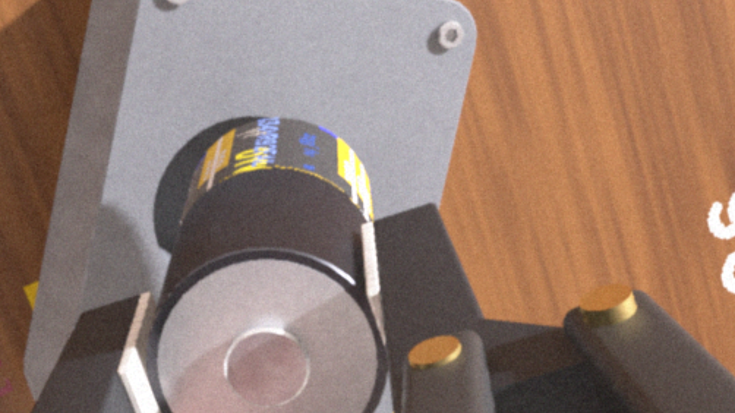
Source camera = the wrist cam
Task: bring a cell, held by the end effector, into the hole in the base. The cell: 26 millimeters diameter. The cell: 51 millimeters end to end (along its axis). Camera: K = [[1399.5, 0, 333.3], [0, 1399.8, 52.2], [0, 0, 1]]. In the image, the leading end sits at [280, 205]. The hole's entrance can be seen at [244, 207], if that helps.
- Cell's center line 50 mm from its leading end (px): [267, 363]
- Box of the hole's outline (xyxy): [153, 116, 331, 296]
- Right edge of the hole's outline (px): [331, 196]
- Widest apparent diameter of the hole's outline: 189 px
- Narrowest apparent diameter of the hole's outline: 169 px
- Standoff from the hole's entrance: 14.0 mm
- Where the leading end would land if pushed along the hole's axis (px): [249, 177]
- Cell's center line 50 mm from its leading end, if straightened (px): [432, 341]

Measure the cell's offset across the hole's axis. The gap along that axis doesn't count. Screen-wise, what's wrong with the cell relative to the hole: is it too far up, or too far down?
It's too far up on the screen.

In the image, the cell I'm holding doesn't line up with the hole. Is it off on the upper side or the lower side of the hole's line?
upper

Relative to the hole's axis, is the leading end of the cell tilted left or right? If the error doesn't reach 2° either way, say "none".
Right

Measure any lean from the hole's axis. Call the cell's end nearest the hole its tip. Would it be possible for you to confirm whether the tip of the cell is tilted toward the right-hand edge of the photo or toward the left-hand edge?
It is tilted toward the right-hand edge.

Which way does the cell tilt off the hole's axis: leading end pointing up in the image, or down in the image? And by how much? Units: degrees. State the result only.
Up, 1.1°
